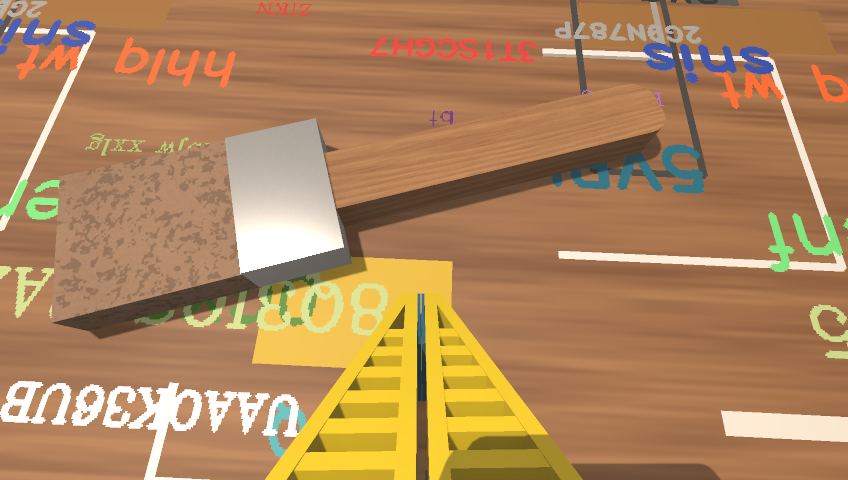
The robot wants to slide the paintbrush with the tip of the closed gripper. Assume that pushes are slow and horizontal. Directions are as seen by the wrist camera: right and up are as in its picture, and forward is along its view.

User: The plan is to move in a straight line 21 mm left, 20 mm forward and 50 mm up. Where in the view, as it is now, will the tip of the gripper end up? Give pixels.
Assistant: (350, 139)

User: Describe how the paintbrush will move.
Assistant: It slides, and turns counterclockwise by about 15° (seen from above).
